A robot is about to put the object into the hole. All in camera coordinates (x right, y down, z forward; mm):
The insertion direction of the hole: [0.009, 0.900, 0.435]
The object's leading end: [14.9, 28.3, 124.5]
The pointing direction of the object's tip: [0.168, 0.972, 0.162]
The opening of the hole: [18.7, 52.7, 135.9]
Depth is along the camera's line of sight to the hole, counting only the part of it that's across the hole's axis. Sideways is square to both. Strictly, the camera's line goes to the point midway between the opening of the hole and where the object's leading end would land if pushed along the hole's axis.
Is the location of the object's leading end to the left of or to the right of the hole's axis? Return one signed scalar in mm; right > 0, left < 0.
-3.6

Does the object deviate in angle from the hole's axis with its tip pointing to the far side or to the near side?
Near side

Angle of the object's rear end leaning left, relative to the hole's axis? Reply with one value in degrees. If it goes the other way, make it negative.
+12
